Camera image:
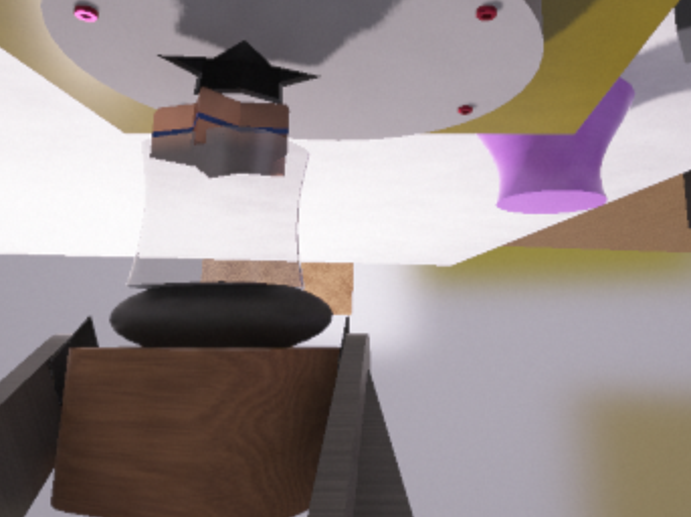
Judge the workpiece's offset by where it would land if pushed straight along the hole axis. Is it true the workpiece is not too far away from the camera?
Yes
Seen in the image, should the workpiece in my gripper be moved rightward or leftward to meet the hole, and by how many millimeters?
Rightward, 2 mm
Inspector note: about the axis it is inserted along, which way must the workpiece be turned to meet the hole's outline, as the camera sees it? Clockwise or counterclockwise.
clockwise
